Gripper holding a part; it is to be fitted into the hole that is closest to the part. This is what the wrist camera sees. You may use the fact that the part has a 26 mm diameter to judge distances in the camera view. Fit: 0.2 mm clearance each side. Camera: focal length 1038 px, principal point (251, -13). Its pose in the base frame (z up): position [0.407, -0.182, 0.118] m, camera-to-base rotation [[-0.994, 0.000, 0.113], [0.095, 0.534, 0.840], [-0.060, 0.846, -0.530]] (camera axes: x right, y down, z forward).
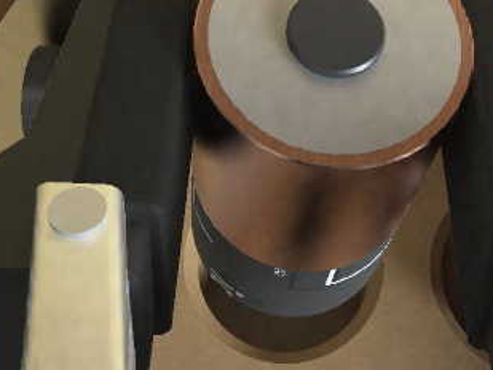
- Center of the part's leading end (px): (289, 218)
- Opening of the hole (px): (283, 259)
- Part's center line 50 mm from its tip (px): (334, 35)
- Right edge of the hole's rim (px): (370, 269)
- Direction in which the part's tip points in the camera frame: [-0.05, 0.53, 0.85]
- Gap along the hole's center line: 22.2 mm
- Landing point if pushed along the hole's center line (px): (284, 268)
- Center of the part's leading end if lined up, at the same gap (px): (288, 208)
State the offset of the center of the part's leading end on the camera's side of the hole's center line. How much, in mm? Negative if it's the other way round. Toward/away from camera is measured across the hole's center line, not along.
1.4
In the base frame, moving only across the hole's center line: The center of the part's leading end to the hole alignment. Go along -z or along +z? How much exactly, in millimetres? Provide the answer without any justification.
-z, 1.4 mm
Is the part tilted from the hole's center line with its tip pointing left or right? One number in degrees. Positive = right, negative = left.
-3
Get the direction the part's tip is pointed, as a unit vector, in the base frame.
[0.15, 0.99, 0.00]
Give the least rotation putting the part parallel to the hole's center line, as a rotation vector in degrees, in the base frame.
[0, 0, 3]
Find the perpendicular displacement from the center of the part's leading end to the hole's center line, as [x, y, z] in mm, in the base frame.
[0.1, 0.0, -1.4]
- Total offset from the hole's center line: 1.4 mm
